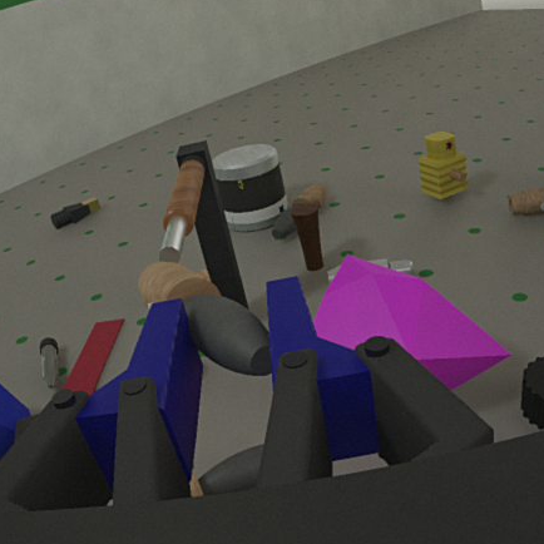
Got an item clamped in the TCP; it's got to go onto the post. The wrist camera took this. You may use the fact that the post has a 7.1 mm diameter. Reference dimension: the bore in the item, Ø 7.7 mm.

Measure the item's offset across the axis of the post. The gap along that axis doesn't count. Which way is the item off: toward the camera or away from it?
Away from the camera, 2.7 mm.
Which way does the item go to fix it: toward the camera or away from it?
Toward the camera, 2.7 mm.
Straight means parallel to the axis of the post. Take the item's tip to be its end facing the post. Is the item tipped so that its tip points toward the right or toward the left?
Its tip points toward the left.
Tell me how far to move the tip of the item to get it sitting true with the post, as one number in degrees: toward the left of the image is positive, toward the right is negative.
-21°
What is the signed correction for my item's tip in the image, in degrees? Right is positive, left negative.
21°
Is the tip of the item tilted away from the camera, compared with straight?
Yes
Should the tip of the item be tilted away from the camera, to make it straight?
No
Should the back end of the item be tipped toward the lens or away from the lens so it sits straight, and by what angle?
Away from the lens, 21°
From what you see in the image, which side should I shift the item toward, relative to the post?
The right
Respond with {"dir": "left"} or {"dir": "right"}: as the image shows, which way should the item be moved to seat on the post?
{"dir": "right"}
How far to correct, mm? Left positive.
-1.1 mm
